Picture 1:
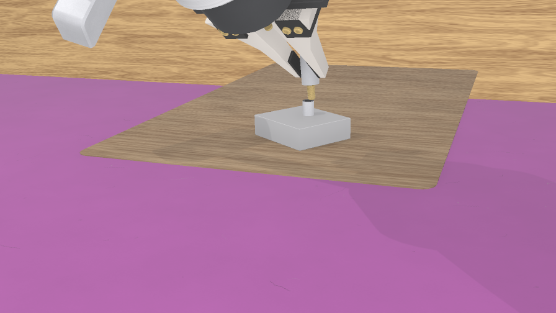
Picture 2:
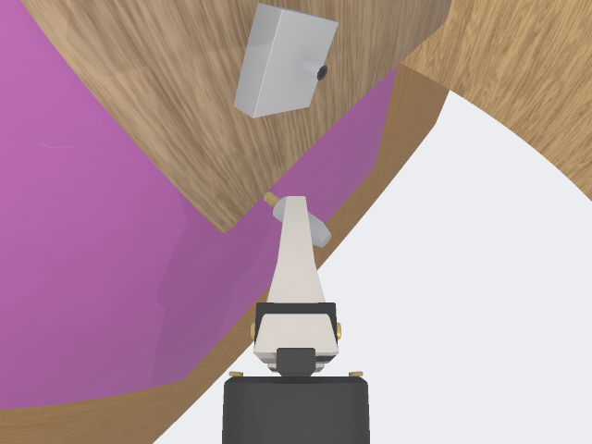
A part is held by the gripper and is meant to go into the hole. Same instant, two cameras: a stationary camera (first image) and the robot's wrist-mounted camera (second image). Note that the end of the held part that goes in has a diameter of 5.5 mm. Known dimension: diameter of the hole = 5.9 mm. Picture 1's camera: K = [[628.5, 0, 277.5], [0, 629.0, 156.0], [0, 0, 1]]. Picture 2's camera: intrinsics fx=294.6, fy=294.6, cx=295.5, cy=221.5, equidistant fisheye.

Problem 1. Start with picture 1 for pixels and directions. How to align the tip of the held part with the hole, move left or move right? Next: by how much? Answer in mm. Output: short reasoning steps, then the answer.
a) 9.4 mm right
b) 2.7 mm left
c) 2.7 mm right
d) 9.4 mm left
Tip at [311, 99], hole at [308, 100]
Gap along the axis ≈ 17.4 mm
Pushed straight in, it lands at [311, 123]
Its miss has a component of 3.5 px right
Scale that way ≈ 1.31 px/mm
Offset = 3.5 / 1.31 = 2.7 mm
Answer: b

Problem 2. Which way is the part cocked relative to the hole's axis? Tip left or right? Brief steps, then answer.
Tip at [311, 99]
20 mm back along its center line: [309, 70]
If it were straight, that would be at [311, 70]
The difference has a component of 1.8 px left
At about 1.45 px/mm, that's 1.8 / 1.45 = 1.2 mm
Its back end leans asin(1.2 / 20) = 3° that way, so its tip points right
Answer: right

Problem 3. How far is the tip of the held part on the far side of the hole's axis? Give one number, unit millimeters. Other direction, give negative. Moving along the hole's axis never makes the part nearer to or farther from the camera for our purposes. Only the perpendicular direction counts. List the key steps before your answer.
Picture 1: tip at [311, 99], hole at [308, 100]
Picture 2: tip at [266, 195], hole at [322, 72]
Let g be the gap along the axis, d the offset away from picture 1's camera, and s the offset to the right in picture 1
s ≈ 2.7 mm
In picture 1 it looks 0.8 mm out along the axis: 0.98 g + 0.22 d = 0.8
In picture 2 it looks 68.3 mm across the axis (down is positive): -0.91 d + 0.42 s = 68.3
Solving: g = 17.4 mm, d = -73.8 mm
Answer: -73.8
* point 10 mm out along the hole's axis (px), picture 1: [308, 88]
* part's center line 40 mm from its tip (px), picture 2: [325, 240]
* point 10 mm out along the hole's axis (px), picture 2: [336, 79]
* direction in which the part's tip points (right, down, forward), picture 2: [-0.74, -0.56, 0.37]
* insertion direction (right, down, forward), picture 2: [-0.75, -0.59, 0.31]
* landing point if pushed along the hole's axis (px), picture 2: [243, 177]

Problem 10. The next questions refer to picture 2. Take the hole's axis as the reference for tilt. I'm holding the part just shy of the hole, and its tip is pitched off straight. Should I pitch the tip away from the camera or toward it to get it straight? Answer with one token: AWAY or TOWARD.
TOWARD

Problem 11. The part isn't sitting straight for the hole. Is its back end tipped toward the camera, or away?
Toward

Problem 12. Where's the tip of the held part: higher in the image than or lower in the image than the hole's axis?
lower

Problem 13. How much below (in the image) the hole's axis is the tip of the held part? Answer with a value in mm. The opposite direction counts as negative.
73.3
